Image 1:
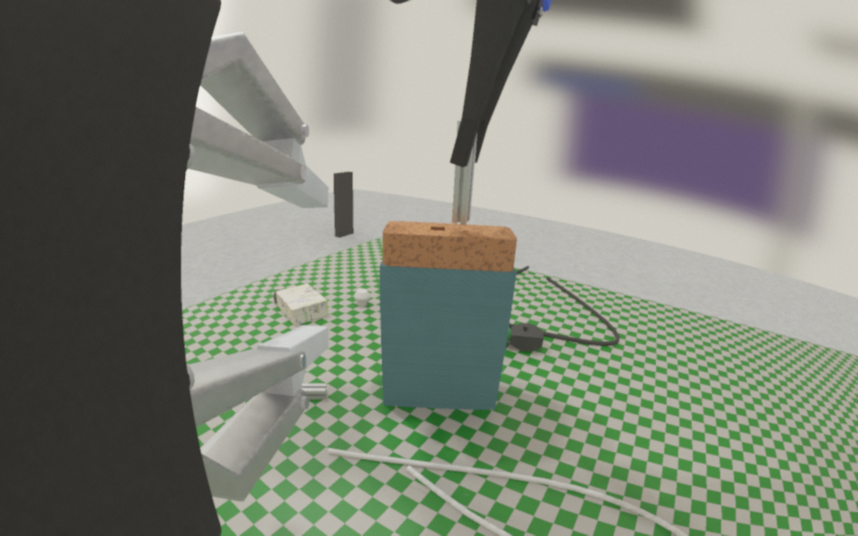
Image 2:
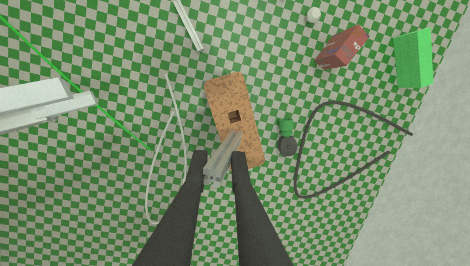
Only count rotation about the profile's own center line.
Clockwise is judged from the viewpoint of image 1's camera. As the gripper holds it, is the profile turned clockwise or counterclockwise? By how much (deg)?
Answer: clockwise, 3°

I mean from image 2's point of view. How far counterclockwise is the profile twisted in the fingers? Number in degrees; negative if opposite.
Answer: -3

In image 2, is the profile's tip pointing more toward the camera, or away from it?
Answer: away
